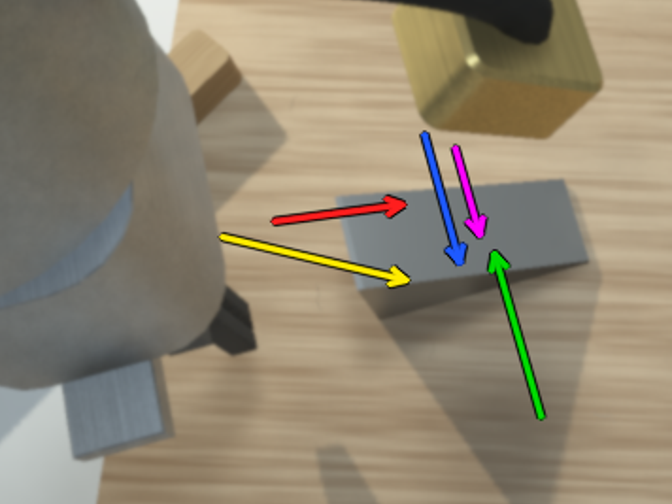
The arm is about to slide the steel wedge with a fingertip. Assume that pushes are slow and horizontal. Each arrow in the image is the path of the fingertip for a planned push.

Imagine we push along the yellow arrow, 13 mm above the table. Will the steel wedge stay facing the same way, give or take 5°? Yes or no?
No
